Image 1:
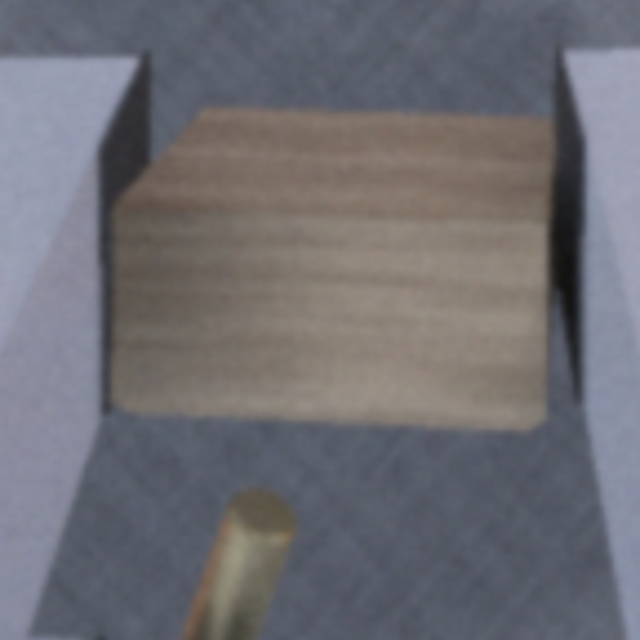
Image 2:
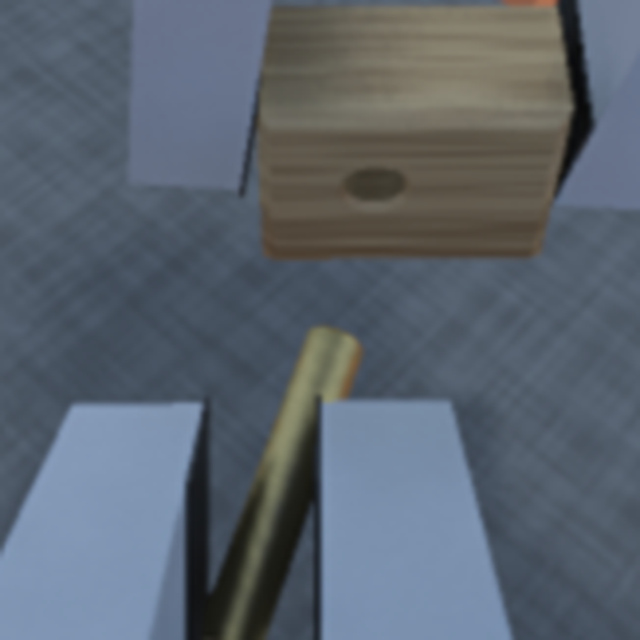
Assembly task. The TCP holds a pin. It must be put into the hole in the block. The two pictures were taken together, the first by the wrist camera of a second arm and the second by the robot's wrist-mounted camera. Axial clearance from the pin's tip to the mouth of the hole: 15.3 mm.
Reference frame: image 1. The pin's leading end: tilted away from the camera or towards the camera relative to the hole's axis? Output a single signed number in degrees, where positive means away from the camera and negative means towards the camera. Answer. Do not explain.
-11
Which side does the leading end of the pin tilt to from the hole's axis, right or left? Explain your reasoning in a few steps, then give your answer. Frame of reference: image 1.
Leading end at [264, 511]
10 mm back along its center line: [227, 614]
If it were straight, that would be at [261, 631]
The difference has a component of 35.1 px left
At about 11.57 px/mm, that's 35.1 / 11.57 = 3.0 mm
Its back end leans asin(3.0 / 10) = 17° that way, so its leading end points right
Answer: Right
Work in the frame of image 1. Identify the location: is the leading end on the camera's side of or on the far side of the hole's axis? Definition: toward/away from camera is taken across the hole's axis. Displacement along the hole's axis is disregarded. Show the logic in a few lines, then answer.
Image 1: leading end at [264, 511], hole at [305, 356]
Image 2: leading end at [336, 339], hole at [375, 189]
Let g be the gap along the axis, d the offset away from image 1's camera, and s the offset to the right in image 1
s ≈ -3.3 mm
In image 1 it looks 11.9 mm out along the axis: 0.92 g - 0.38 d = 11.9
In image 2 it looks 15.5 mm out along the axis: 0.83 g + 0.54 d + 0.13 s = 15.5
Solving: g = 15.4 mm, d = 5.9 mm
Answer: Far side
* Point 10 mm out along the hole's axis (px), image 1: [303, 480]
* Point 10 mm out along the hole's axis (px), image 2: [377, 268]
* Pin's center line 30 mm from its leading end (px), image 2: [232, 632]
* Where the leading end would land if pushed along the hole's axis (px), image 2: [336, 216]
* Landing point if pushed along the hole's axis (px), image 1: [267, 329]
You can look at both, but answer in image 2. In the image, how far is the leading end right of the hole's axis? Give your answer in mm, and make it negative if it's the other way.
-4.5
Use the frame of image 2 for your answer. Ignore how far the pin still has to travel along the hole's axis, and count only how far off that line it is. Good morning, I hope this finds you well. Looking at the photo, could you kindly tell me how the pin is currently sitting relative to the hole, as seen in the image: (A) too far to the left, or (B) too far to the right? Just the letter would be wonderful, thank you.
A
